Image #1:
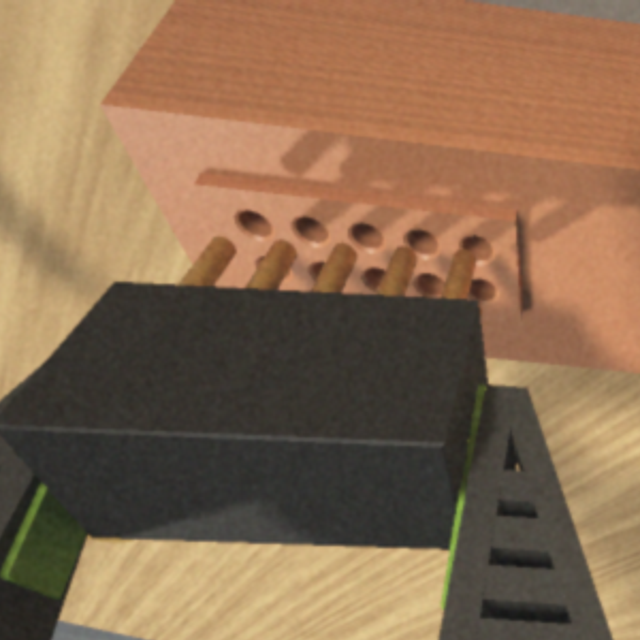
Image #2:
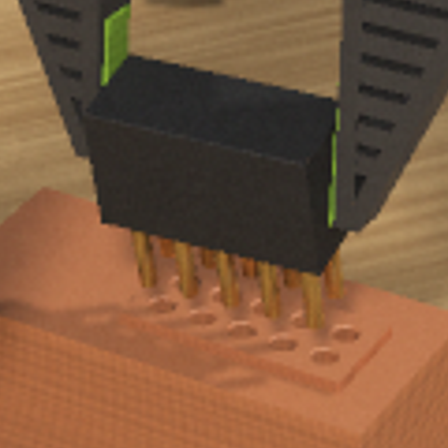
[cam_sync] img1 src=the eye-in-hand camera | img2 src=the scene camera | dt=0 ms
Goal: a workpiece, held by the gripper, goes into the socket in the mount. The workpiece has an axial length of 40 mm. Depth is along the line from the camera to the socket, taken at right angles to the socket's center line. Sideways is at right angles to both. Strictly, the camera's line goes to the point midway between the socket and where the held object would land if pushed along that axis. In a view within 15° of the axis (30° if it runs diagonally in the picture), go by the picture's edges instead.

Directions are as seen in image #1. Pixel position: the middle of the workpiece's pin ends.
(352, 280)

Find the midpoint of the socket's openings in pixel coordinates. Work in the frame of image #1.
(373, 260)

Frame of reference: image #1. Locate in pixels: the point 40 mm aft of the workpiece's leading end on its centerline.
(253, 496)

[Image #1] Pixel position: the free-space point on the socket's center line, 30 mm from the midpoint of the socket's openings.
(320, 420)

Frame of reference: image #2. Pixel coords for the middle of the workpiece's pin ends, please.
(241, 287)

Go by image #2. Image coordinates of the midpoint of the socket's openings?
(253, 318)

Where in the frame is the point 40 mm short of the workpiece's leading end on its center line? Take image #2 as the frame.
(214, 107)

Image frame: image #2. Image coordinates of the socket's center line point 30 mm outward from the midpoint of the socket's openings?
(255, 171)

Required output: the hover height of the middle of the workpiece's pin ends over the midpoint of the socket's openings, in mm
8.9 mm

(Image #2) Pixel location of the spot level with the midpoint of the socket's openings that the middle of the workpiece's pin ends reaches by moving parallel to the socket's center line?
(241, 330)

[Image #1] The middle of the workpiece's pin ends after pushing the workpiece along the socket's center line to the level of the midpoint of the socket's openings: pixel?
(367, 237)

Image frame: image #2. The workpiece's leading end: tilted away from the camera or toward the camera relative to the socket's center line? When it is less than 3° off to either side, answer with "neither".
Away

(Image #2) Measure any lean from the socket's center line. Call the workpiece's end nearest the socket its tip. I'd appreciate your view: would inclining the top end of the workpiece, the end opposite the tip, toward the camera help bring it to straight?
No

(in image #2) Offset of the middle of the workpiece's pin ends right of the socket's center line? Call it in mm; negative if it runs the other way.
-2.1

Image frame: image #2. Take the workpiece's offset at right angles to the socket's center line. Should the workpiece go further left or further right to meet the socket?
right

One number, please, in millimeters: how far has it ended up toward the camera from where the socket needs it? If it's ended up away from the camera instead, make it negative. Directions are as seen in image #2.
+3.7 mm

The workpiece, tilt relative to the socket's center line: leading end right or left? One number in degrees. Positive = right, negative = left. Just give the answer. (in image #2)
7

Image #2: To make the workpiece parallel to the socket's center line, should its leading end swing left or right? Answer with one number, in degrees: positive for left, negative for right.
7

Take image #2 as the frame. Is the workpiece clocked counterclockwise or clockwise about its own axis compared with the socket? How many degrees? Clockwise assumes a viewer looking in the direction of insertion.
Counterclockwise, 2°

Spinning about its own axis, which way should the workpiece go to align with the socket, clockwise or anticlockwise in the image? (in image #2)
It should go clockwise.
